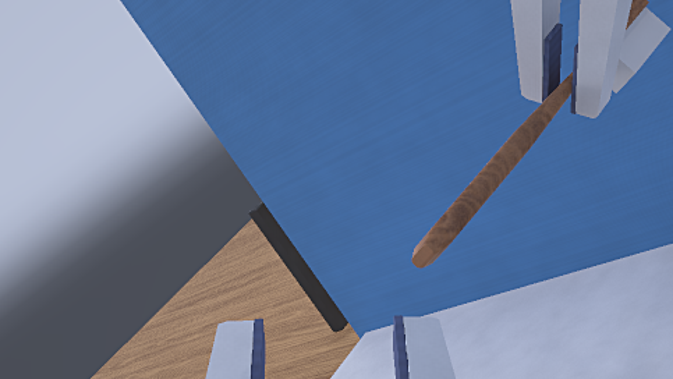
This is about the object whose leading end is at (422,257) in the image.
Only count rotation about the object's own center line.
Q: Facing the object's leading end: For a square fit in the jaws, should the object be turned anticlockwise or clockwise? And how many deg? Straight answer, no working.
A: 30° anticlockwise
